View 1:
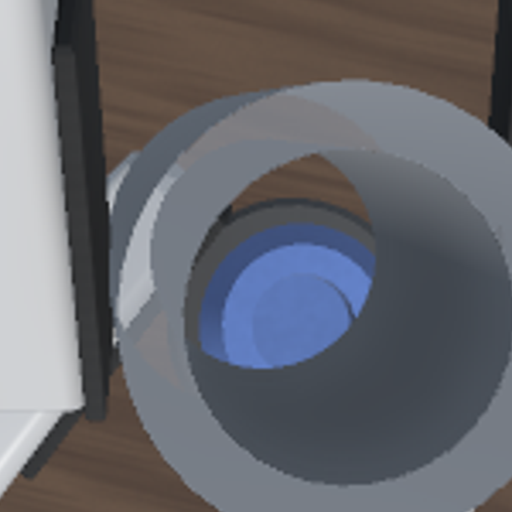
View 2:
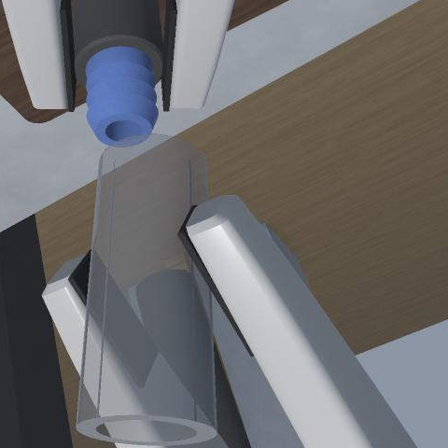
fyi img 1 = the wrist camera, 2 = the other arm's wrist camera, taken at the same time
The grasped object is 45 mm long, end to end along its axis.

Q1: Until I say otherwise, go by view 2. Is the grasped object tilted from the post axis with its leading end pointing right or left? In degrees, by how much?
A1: right, 5°

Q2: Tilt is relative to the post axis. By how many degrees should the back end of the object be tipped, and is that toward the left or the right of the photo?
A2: 5°, toward the right.
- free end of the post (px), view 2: (123, 131)

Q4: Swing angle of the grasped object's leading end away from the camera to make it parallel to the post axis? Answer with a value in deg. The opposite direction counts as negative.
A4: -3

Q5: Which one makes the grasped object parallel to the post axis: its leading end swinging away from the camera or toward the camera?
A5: toward
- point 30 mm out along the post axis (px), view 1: (331, 327)

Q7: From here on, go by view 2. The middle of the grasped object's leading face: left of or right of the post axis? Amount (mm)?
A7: right, 4.8 mm
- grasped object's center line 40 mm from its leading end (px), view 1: (336, 309)
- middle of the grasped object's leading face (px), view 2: (152, 166)
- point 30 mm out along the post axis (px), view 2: (132, 283)
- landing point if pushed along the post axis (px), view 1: (259, 258)
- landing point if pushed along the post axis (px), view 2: (149, 135)
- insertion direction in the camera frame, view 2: [-0.05, -0.84, 0.54]

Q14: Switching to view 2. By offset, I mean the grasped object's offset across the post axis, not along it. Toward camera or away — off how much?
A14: 2.1 mm away from the camera.
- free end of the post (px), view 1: (303, 326)
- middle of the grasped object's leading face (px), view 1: (263, 255)
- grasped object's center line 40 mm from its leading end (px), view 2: (147, 392)
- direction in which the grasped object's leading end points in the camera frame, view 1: [-0.10, -0.23, 0.97]
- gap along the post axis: 6.9 mm
